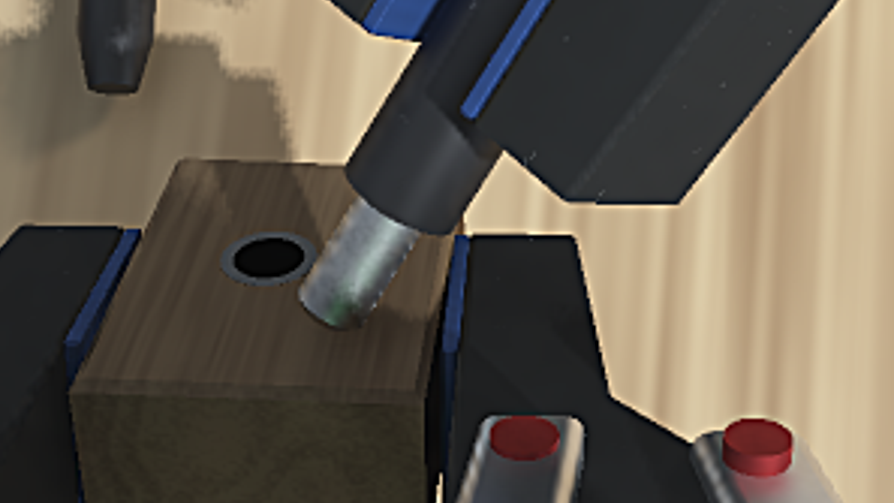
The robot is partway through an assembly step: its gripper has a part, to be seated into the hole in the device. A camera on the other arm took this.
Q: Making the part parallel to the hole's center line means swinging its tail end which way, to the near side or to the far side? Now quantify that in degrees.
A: 7 degrees to the near side
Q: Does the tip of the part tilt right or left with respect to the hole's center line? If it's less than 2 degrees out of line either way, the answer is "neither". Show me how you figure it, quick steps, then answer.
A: Tip at [325, 315]
20 mm back along its center line: [462, 98]
If it were straight, that would be at [312, 82]
The difference has a component of 151.4 px right
At about 14.2 px/mm, that's 151.4 / 14.2 = 10.7 mm
Its tail end leans asin(10.7 / 20) = 32° that way, so its tip points left
So: Left
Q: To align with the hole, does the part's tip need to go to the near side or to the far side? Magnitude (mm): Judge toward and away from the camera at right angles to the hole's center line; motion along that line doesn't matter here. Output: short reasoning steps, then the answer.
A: Tip at [325, 315], hole at [269, 258]
Gap along the axis ≈ 1.4 mm
Pushed straight in, it lands at [326, 330]
Its miss has a component of 77.2 px to the near side
Scale that way ≈ 7.52 px/mm
Offset = 77.2 / 7.52 = 10.3 mm
So: 10.3 mm to the far side
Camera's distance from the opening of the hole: 13.4 cm
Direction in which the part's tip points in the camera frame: [-0.53, 0.82, 0.21]
